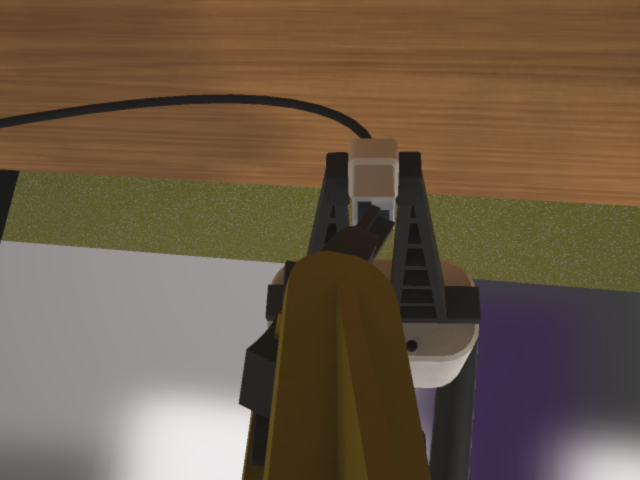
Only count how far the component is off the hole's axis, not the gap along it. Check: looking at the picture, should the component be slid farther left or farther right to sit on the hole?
Farther left
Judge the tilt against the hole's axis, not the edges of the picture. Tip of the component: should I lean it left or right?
Left.
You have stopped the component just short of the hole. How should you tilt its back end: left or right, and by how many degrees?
Right, 20°
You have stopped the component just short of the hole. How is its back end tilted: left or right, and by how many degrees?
Left, 20°
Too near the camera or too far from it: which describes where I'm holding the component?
Too far from it.
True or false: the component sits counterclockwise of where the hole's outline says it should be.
False.
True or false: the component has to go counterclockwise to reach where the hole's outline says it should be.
True.
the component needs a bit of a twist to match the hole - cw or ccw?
ccw
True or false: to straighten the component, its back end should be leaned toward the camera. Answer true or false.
false
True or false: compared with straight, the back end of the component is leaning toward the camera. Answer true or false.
true
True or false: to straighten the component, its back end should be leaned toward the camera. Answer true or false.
false
